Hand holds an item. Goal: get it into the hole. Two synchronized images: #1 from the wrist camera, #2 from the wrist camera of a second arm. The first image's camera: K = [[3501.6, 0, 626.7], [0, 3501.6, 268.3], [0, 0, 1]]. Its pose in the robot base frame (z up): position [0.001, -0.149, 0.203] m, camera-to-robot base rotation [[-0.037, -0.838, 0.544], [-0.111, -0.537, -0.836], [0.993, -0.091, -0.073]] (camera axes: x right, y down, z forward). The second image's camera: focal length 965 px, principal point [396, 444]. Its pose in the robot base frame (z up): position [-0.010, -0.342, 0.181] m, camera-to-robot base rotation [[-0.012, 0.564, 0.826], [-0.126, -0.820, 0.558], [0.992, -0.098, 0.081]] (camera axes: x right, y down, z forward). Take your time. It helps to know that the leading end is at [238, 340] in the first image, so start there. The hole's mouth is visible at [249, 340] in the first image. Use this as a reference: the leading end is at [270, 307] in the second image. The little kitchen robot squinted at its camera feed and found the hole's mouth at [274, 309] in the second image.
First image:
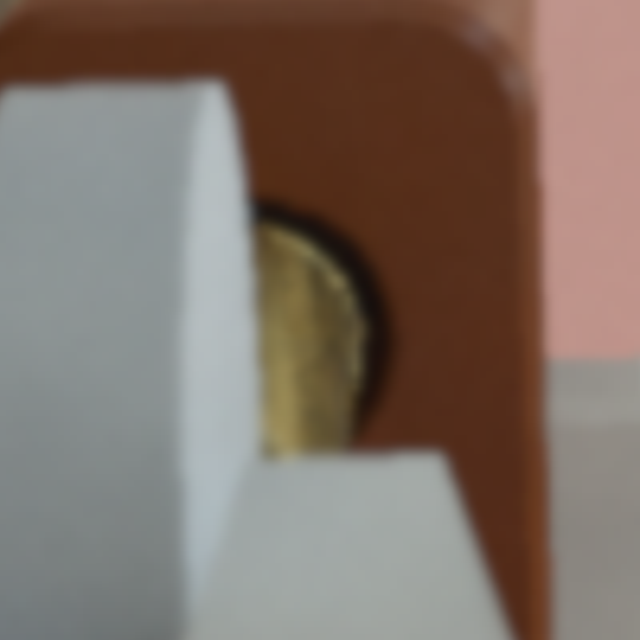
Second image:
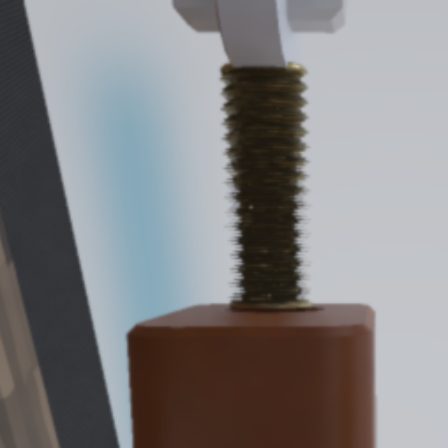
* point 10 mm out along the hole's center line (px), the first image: [228, 406]
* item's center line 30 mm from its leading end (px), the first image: [159, 573]
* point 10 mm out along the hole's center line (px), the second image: [271, 221]
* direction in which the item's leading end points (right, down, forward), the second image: [0.00, 0.98, 0.20]
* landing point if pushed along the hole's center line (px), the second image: [270, 309]
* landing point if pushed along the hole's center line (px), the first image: [238, 339]
